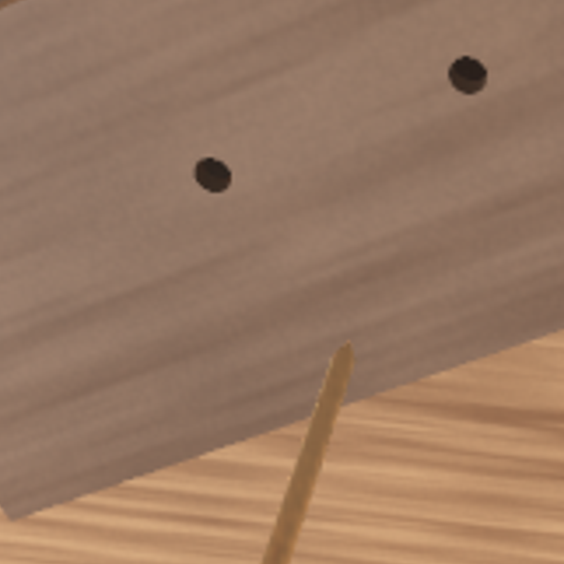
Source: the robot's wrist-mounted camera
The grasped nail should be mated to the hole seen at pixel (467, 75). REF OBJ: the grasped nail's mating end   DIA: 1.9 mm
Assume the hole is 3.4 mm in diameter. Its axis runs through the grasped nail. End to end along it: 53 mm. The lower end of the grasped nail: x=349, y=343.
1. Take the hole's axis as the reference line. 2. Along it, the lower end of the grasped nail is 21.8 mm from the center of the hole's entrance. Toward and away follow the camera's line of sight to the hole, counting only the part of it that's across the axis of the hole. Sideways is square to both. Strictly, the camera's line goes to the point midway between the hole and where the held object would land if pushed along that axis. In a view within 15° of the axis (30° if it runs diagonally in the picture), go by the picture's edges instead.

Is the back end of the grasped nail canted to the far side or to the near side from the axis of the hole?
Near side
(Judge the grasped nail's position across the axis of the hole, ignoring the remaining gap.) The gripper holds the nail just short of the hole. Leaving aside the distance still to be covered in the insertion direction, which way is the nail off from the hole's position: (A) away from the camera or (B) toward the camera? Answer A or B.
A
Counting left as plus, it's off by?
2.6 mm
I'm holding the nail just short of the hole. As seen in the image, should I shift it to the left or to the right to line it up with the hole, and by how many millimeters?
To the right, 2.6 mm
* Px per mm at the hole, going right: 11.6
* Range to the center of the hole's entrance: 16.4 cm
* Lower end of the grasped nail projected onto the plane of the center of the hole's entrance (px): x=388, y=225
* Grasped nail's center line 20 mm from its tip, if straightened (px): x=304, y=477
